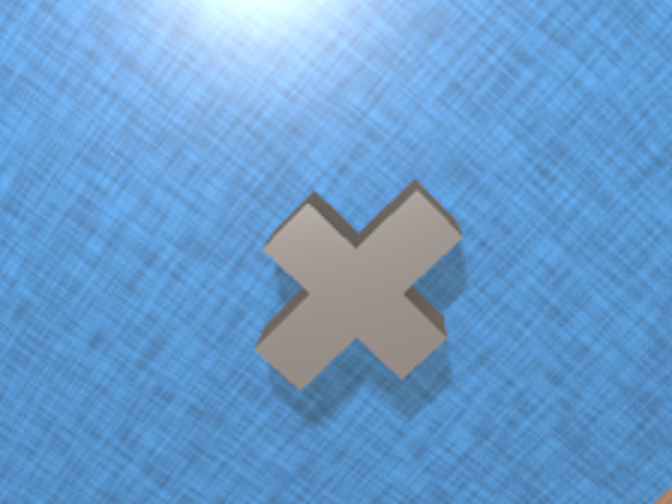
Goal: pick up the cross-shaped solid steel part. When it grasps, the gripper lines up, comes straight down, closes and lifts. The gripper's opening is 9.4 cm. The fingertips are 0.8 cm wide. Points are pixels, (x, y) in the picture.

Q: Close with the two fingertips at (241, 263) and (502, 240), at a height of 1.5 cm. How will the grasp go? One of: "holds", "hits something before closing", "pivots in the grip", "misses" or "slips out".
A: holds
